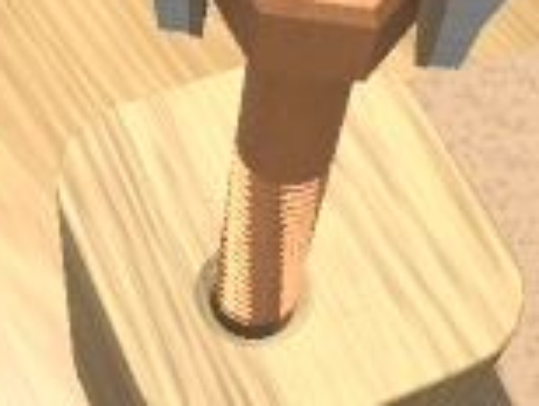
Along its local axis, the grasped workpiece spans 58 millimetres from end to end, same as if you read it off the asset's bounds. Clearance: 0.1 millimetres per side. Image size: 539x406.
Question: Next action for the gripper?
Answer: It's lined up and straight, so slide it straight in.

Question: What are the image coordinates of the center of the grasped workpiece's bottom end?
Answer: [255, 289]

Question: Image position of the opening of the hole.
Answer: [254, 293]

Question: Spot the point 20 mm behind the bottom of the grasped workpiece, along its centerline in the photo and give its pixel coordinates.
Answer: [274, 199]

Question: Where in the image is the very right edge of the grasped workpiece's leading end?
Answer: [295, 296]

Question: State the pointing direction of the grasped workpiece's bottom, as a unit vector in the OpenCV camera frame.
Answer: [-0.04, 0.58, 0.82]

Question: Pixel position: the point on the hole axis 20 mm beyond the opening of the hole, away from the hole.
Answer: [270, 204]

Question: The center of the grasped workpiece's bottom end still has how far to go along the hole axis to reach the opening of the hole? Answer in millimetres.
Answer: 1 mm

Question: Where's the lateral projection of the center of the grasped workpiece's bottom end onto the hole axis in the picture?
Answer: [255, 289]

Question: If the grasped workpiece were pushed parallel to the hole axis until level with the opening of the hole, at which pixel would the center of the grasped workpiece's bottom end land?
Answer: [254, 293]

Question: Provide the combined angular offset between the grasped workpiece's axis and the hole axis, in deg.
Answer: 1°
